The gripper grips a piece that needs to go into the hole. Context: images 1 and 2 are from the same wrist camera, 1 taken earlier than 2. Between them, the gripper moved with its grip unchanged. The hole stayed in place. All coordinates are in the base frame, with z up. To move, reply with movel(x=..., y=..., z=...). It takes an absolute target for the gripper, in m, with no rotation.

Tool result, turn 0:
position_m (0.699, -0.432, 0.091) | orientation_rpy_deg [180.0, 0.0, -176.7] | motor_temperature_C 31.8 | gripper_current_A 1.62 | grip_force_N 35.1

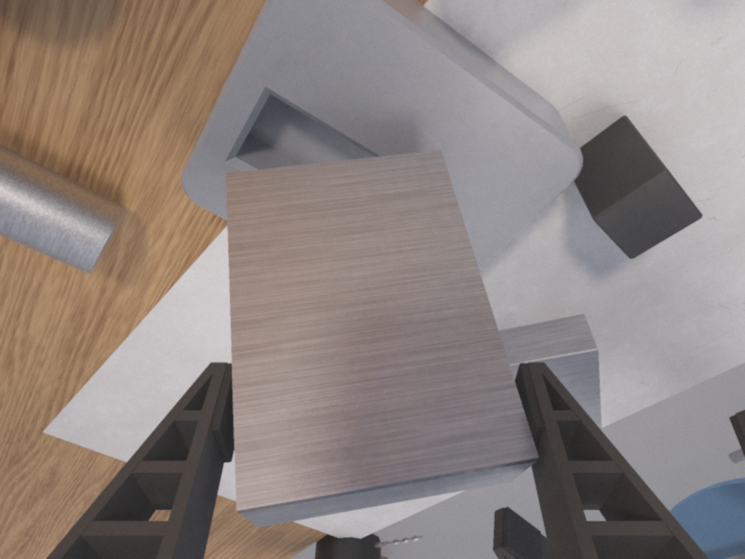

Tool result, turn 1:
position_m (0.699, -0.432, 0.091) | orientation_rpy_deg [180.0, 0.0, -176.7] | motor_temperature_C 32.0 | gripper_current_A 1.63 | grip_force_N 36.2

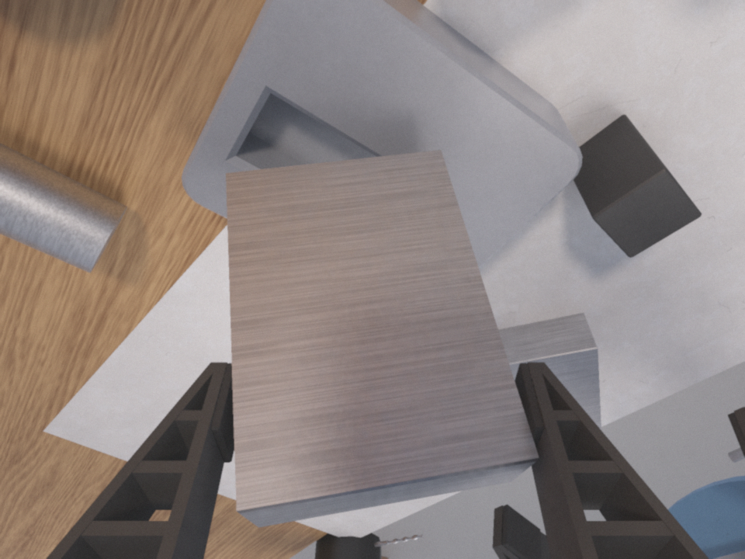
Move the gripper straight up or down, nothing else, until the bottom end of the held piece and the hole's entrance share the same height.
movel(x=0.699, y=-0.432, z=0.077)
